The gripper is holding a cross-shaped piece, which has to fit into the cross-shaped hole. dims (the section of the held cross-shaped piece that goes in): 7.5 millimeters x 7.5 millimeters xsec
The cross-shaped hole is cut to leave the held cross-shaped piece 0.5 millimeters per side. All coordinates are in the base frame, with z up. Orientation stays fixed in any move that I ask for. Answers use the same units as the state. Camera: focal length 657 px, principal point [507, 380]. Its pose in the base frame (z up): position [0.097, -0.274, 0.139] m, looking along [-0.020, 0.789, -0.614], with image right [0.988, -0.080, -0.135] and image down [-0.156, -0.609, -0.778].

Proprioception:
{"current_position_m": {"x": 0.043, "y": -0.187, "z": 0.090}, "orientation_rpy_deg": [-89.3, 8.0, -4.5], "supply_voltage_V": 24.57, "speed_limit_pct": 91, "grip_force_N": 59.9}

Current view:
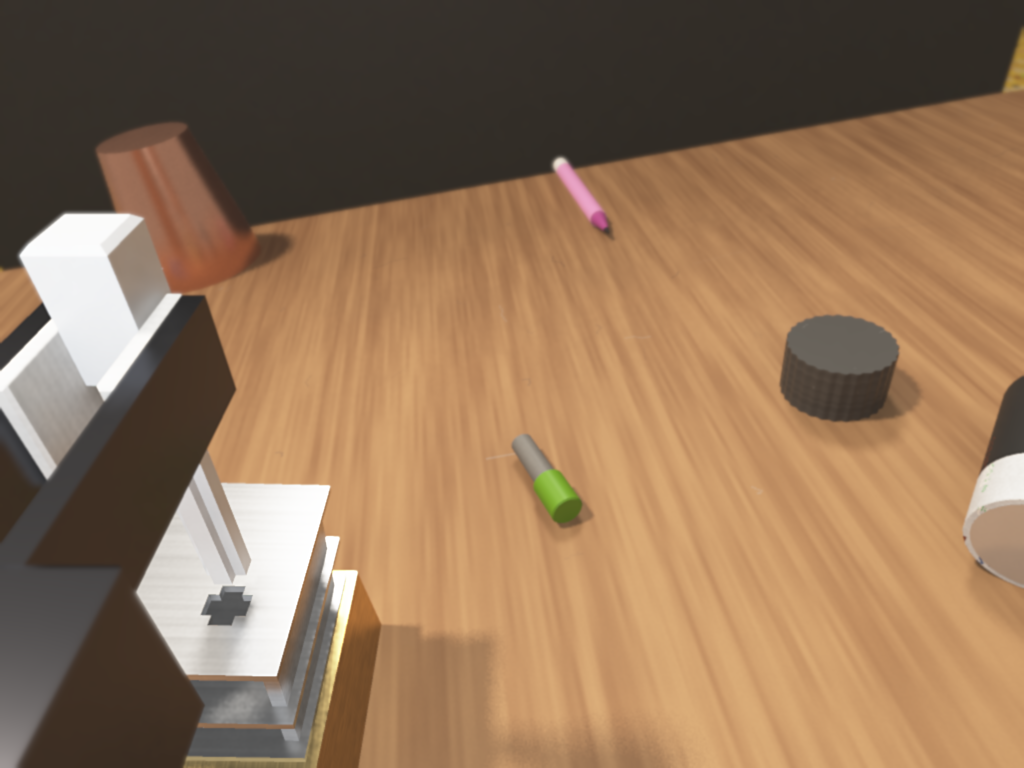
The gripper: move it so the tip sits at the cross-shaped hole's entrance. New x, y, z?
{"x": 0.041, "y": -0.191, "z": 0.084}

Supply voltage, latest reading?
24.57 V
